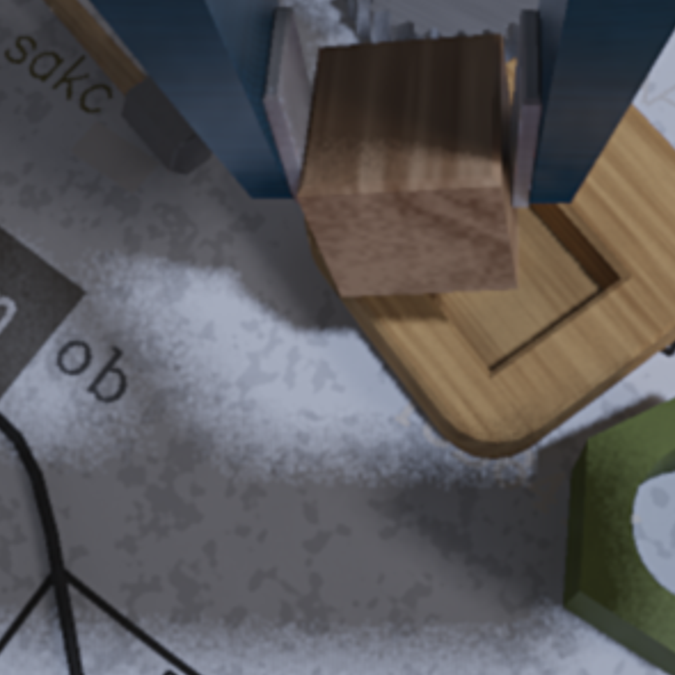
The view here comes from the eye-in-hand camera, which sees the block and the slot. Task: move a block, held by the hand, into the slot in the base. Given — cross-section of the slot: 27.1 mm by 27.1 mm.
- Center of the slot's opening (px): (506, 258)
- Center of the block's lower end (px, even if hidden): (433, 222)
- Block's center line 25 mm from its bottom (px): (402, 110)
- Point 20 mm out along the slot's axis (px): (515, 200)
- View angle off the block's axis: 35°
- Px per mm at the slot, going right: 6.2
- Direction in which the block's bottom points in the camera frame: [0.14, 0.56, 0.82]
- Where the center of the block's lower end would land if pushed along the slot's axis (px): (433, 283)

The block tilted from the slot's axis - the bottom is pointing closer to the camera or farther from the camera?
Closer

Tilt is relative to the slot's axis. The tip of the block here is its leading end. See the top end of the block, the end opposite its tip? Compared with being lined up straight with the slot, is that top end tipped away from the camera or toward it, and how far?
Away from the camera, 6 degrees.

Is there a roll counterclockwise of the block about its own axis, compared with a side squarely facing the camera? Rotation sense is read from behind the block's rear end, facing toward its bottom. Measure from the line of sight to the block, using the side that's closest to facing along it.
No

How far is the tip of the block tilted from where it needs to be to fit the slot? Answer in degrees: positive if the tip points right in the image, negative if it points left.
+9°

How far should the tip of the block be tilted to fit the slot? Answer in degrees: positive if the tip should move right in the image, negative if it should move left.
-9°

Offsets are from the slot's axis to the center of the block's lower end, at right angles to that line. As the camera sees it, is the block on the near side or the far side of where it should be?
the near side
